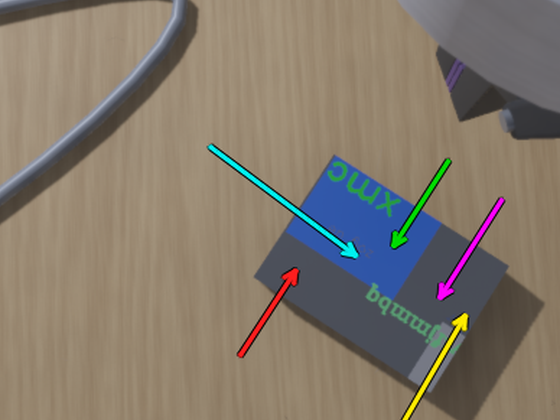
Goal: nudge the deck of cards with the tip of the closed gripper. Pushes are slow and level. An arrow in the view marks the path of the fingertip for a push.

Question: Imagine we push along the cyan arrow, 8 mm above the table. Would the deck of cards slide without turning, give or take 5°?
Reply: Yes.
